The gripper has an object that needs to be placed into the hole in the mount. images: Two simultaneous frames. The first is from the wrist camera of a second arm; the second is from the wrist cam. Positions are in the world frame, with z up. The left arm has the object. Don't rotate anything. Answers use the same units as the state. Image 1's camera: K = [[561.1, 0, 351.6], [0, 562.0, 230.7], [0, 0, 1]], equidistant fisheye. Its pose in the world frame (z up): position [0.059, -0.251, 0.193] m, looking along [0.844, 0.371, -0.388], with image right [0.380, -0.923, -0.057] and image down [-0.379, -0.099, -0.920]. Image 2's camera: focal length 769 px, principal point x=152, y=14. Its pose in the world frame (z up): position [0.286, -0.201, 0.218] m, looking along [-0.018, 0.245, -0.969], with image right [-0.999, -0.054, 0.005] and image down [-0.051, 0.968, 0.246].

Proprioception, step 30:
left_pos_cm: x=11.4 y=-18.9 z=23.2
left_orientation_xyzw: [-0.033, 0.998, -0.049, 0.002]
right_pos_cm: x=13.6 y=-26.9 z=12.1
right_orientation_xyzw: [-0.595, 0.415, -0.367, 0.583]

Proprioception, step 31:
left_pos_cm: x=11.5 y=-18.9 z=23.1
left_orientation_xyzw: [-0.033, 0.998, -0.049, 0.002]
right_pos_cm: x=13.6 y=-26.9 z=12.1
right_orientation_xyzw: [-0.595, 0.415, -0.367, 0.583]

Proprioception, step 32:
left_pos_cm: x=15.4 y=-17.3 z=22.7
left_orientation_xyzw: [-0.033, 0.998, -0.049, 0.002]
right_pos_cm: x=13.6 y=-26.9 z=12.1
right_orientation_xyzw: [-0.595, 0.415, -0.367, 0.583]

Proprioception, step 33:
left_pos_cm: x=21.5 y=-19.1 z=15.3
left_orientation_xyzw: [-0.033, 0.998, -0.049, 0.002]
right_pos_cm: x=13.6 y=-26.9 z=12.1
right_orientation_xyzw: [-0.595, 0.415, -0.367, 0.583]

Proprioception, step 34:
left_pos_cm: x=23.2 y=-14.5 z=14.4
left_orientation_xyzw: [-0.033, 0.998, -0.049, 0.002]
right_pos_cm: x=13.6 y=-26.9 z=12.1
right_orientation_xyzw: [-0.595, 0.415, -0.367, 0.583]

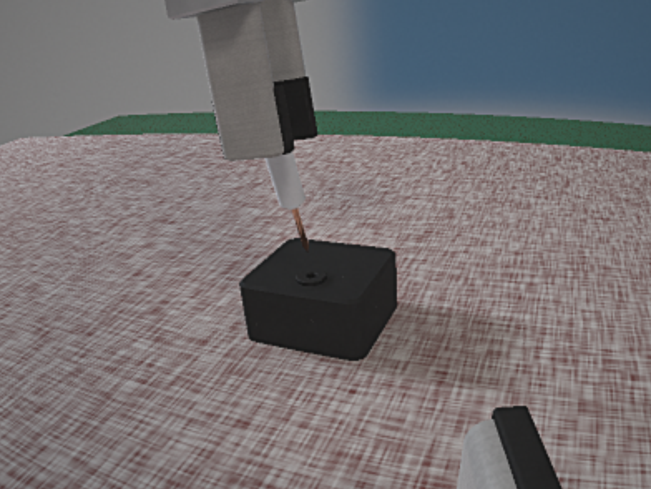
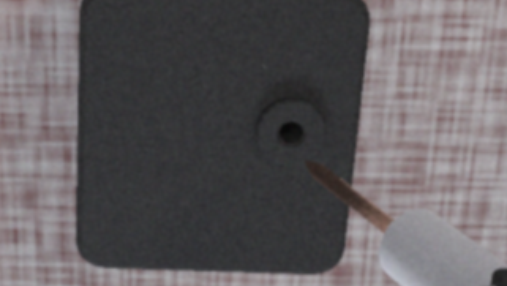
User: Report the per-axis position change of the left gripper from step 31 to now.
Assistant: x=11.7 y=4.4 z=-8.7
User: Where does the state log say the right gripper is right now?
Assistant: x=13.6 y=-26.9 z=12.1
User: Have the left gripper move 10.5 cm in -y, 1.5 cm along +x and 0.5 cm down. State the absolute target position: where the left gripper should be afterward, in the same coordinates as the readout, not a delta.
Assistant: x=24.7 y=-25.0 z=13.9
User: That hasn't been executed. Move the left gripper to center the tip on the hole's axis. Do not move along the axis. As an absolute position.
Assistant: x=23.2 y=-14.5 z=14.4
